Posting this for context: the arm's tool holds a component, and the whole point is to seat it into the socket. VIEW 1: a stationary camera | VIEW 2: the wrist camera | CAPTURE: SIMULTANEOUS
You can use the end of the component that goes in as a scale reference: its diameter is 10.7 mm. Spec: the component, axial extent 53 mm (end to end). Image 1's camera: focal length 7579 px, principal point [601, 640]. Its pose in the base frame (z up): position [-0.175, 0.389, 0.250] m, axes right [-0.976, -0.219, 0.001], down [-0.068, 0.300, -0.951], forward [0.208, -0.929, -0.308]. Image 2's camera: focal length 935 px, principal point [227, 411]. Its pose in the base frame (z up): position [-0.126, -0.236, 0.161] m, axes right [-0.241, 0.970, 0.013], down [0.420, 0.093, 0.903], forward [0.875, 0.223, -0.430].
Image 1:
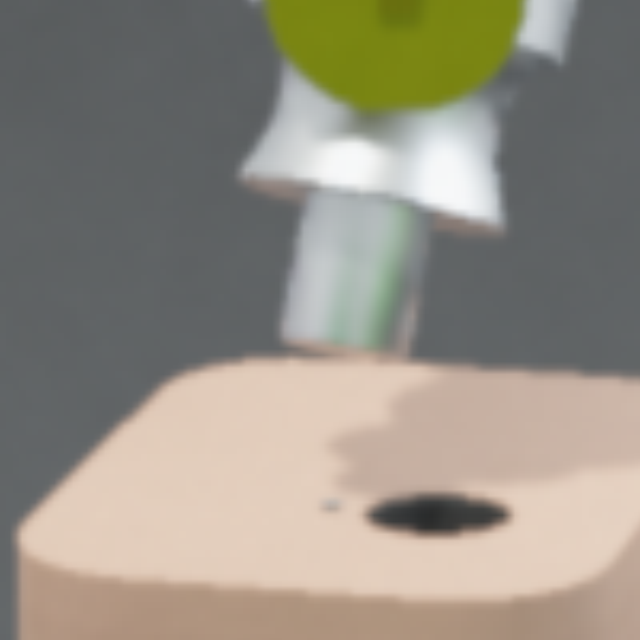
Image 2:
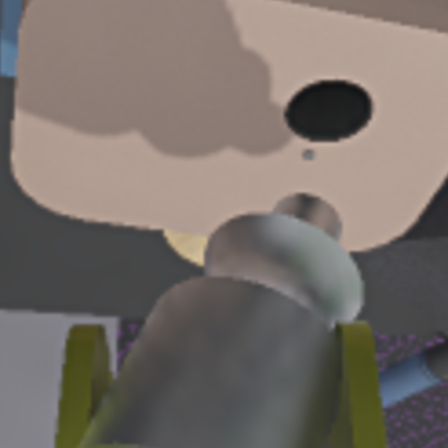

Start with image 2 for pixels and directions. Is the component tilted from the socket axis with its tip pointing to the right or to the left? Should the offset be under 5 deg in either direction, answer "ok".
right
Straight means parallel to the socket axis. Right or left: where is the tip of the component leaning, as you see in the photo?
right
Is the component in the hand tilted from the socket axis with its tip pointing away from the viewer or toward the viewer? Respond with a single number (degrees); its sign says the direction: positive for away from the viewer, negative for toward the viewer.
+15
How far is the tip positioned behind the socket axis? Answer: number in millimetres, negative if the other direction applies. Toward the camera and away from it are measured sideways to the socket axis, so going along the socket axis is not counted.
+7
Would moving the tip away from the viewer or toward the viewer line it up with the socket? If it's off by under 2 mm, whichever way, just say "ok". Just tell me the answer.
toward
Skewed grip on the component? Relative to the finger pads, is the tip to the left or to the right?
right
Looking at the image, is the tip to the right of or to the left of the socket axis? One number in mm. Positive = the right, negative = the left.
-4
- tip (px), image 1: [342, 351]
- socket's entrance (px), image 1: [438, 514]
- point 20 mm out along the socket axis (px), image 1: [436, 282]
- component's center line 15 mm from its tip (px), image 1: [377, 174]
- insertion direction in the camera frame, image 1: [0.00, 0.95, 0.31]
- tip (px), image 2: [307, 222]
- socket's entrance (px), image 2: [329, 112]
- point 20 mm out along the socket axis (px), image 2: [337, 227]
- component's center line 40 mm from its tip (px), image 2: [211, 433]
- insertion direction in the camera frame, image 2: [-0.01, -0.90, 0.43]
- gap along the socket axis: 13 mm
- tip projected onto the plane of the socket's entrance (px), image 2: [303, 150]
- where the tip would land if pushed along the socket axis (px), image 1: [344, 504]
